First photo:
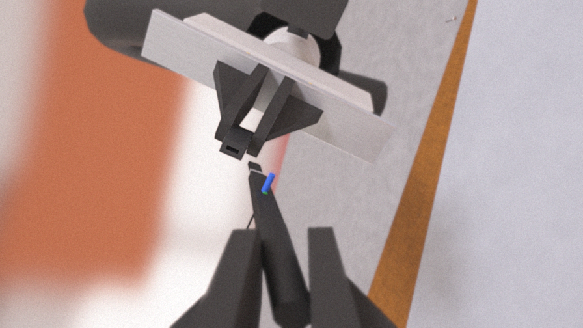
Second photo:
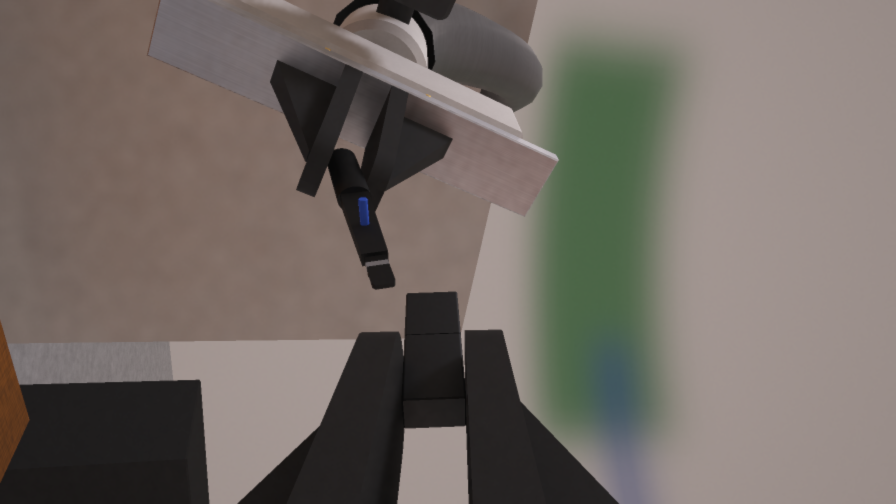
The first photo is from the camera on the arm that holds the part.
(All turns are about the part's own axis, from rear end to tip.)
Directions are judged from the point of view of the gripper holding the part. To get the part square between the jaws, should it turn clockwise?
No
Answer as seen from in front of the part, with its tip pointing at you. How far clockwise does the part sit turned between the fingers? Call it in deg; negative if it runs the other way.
-27
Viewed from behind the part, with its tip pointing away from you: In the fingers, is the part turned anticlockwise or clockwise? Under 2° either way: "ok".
Clockwise
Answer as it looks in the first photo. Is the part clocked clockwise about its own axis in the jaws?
Yes
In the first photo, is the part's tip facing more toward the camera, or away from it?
Away
